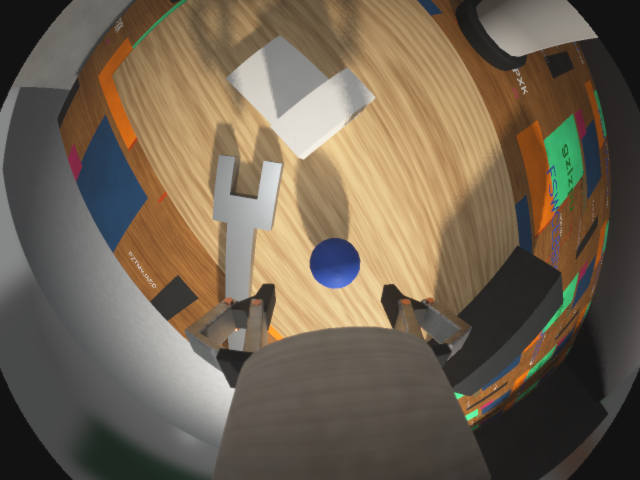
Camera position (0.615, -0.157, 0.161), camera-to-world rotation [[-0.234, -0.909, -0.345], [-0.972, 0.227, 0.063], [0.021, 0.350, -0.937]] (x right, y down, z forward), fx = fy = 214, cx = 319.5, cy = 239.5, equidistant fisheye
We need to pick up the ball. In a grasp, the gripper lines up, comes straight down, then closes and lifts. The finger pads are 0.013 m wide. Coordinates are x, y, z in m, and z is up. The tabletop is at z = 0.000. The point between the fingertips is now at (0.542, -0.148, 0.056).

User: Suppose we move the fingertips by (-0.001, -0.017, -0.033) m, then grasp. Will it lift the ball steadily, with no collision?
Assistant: Yes

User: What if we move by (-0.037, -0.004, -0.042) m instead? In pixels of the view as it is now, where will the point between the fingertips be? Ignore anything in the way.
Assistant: (340, 299)

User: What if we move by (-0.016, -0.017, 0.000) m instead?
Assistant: (361, 308)
